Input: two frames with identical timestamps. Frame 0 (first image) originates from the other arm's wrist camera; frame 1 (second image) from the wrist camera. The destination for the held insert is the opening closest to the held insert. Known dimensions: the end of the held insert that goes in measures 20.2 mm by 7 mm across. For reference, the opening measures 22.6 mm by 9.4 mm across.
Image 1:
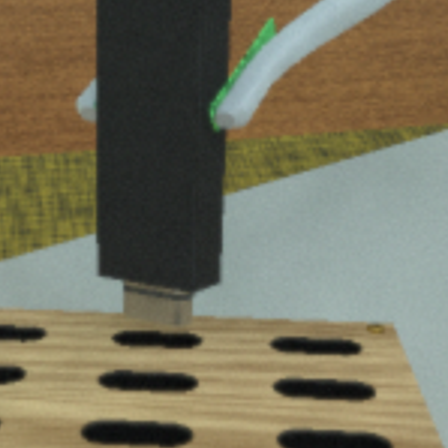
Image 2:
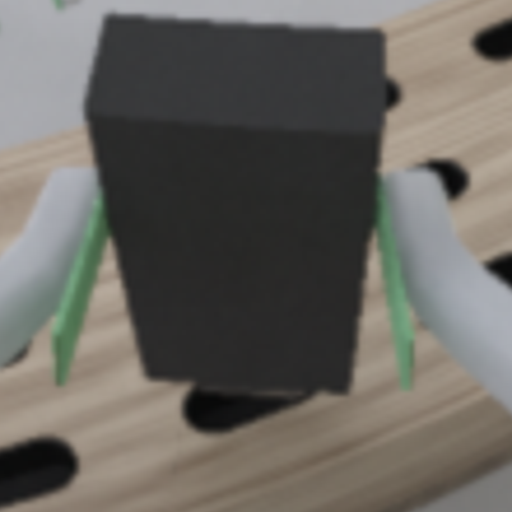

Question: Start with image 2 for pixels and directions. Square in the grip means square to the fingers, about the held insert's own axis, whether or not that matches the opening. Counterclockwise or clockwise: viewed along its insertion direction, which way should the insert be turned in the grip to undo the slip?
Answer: It should be turned counterclockwise in the grip.
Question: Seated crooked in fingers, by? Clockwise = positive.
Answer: +4°
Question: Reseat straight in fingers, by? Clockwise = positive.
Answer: -4°
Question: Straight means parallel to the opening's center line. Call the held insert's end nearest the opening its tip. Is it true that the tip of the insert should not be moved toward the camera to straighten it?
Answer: No
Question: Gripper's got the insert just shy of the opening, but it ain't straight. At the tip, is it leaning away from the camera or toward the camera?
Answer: Away
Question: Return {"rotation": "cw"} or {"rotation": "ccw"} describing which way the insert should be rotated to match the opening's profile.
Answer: {"rotation": "ccw"}
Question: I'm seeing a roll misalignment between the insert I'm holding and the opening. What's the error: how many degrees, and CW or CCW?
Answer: 29° CW
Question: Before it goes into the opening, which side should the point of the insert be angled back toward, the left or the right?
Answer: It should be angled back toward the right.
